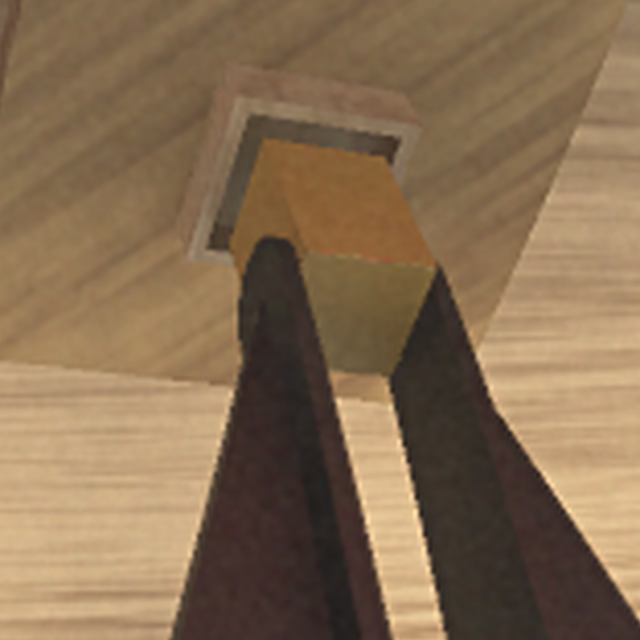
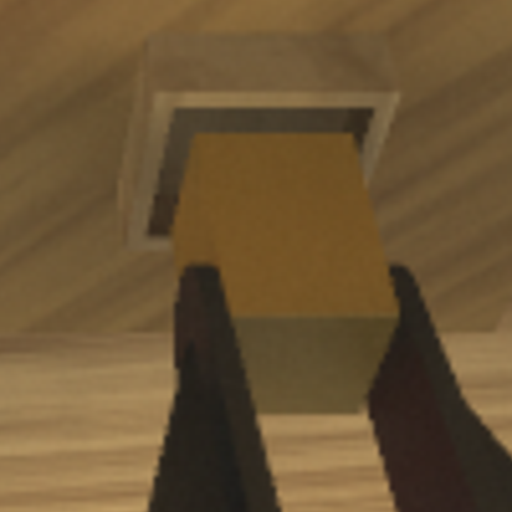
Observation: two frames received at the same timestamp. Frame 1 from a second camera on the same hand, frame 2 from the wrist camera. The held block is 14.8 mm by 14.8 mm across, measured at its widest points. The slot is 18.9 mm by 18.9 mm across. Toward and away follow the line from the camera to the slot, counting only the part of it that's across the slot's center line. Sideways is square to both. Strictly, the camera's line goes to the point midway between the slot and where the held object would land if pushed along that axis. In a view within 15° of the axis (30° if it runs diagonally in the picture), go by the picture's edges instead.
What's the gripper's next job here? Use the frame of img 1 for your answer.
It's lined up and straight, so push it straight in.
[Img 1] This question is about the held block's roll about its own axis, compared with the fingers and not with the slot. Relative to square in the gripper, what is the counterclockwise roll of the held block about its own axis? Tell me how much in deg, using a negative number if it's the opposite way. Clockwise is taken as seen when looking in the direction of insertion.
0
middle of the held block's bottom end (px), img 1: [305, 201]
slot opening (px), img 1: [303, 194]
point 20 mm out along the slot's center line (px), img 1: [343, 298]
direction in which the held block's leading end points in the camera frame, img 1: [-0.02, -0.58, 0.82]
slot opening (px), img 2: [255, 174]
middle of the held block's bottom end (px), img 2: [258, 185]
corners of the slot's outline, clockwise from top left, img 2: [173, 106], [376, 106], [330, 237], [145, 237]
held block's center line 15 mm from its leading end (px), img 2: [283, 307]
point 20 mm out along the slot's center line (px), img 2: [290, 339]
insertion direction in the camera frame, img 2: [0.00, -0.77, 0.63]
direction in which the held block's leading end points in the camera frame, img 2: [0.00, -0.77, 0.63]
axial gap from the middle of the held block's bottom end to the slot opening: 1.4 mm
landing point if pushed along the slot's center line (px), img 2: [255, 174]
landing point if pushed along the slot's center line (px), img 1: [303, 194]
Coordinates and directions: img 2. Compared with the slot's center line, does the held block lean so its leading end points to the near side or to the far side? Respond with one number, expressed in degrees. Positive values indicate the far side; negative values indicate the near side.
0
